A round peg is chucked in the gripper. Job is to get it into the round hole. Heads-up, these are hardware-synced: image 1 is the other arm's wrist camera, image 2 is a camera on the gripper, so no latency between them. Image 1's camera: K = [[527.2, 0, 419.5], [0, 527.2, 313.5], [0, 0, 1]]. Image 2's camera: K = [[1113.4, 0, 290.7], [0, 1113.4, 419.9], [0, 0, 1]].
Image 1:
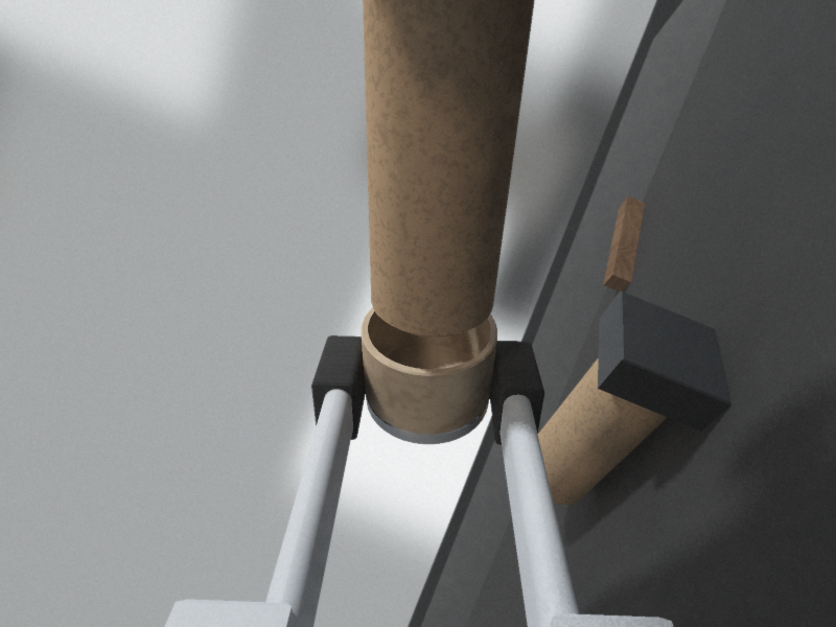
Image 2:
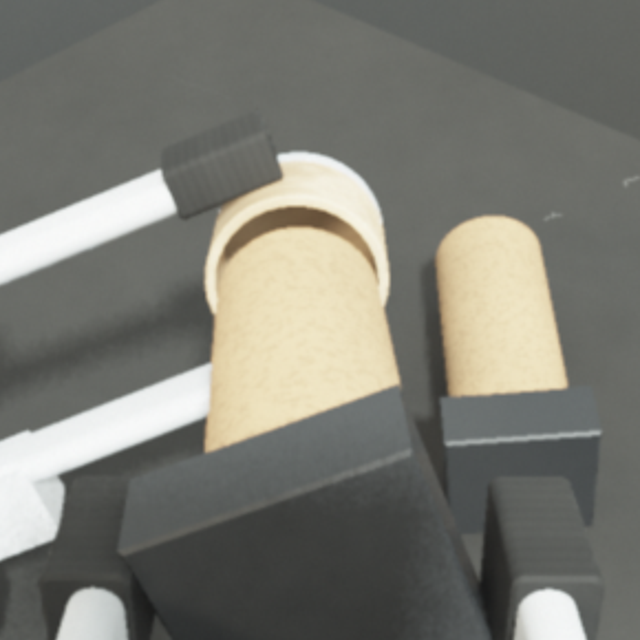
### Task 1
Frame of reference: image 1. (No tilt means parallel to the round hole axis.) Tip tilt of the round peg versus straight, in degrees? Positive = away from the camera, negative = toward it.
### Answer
-2°
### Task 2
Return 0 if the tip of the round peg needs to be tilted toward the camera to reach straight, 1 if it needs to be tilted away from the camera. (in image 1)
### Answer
1
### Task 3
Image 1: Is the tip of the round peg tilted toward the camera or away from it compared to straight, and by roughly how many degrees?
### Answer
Toward the camera, 2°
